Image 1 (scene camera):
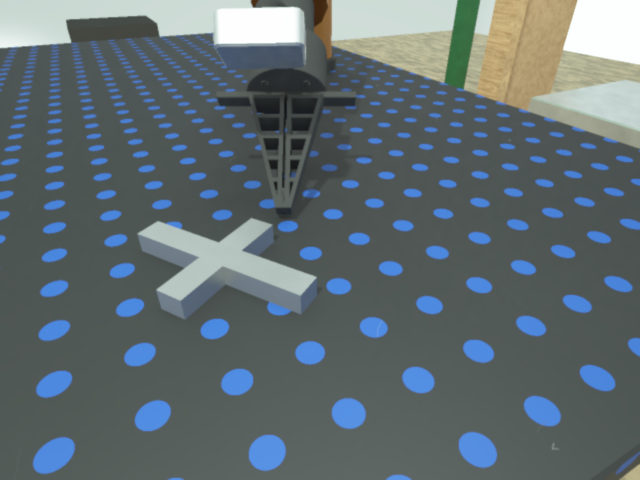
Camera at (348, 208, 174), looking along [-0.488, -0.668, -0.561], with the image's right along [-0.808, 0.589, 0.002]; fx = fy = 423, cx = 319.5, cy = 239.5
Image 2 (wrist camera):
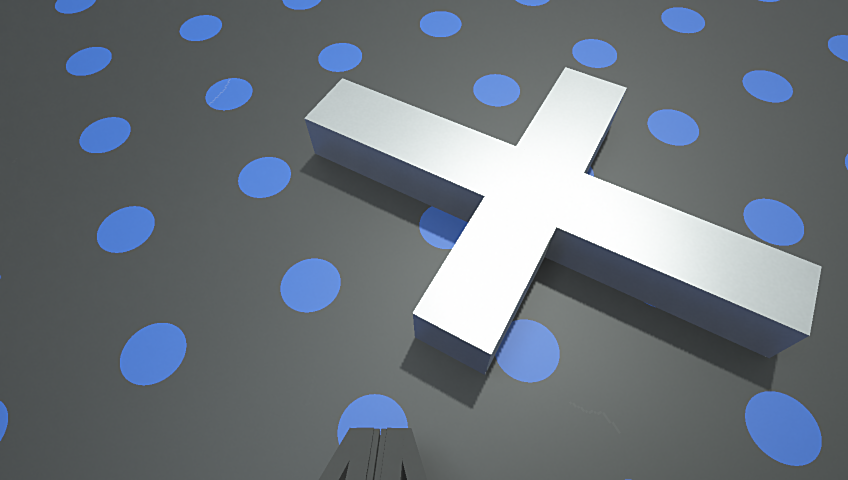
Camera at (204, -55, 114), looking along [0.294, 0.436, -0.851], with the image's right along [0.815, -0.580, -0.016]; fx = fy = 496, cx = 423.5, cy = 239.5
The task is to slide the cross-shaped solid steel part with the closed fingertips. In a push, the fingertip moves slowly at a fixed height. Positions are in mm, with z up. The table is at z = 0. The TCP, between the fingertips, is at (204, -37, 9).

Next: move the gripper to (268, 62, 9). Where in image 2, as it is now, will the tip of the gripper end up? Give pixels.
(380, 61)

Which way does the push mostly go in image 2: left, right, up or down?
up

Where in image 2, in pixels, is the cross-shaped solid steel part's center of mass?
(530, 201)

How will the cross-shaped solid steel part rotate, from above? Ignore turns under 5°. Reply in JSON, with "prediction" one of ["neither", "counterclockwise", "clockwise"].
{"prediction": "clockwise"}

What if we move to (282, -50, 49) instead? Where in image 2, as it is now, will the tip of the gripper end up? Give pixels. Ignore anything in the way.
(809, 190)
